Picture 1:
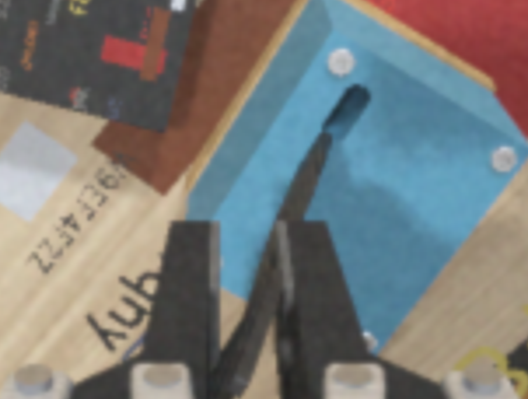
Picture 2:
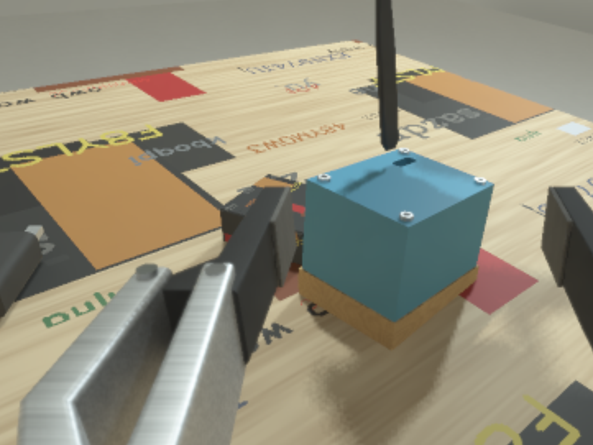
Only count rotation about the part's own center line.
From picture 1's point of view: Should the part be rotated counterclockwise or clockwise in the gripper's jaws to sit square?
counterclockwise
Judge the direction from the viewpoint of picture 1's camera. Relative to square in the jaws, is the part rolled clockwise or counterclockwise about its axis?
clockwise
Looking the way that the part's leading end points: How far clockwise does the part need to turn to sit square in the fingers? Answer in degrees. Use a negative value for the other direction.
-30
